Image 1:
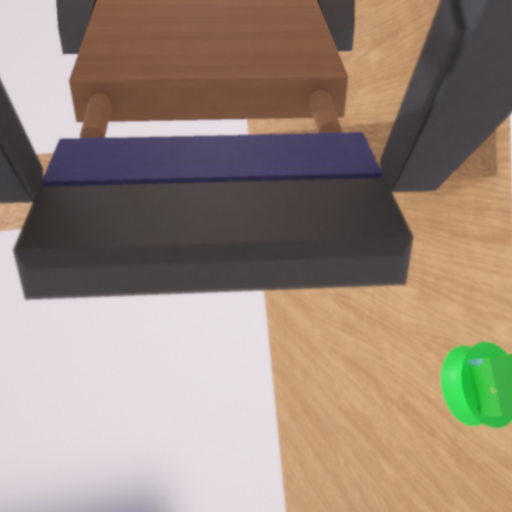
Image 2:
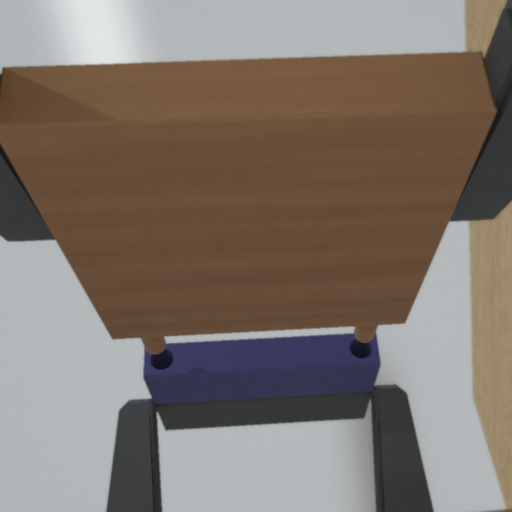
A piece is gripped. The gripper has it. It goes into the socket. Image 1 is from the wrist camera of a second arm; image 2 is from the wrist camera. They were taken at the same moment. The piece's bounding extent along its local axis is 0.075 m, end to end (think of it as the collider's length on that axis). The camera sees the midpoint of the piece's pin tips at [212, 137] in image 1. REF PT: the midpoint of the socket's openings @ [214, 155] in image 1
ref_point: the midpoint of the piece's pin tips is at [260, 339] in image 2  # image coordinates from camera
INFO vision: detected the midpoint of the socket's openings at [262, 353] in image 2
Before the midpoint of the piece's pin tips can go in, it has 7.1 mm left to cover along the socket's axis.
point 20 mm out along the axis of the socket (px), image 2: [260, 308]
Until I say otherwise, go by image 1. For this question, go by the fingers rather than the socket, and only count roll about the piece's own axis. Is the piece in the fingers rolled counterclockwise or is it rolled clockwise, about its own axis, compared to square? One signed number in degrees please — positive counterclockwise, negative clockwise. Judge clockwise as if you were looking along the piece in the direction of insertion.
0.0
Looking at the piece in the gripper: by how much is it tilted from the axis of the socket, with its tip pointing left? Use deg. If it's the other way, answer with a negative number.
0.0
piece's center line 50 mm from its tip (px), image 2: [254, 208]
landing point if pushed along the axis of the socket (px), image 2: [261, 354]
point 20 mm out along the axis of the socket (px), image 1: [212, 111]
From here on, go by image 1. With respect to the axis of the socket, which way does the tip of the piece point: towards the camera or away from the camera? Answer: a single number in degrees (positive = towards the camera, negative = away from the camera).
-4.8
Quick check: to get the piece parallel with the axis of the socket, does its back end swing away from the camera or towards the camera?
away
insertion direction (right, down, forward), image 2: [-0.02, 0.51, 0.86]
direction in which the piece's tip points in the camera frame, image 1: [0.08, 0.64, -0.76]
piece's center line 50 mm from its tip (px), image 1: [209, 34]
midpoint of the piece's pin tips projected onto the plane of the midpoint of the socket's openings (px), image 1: [213, 154]
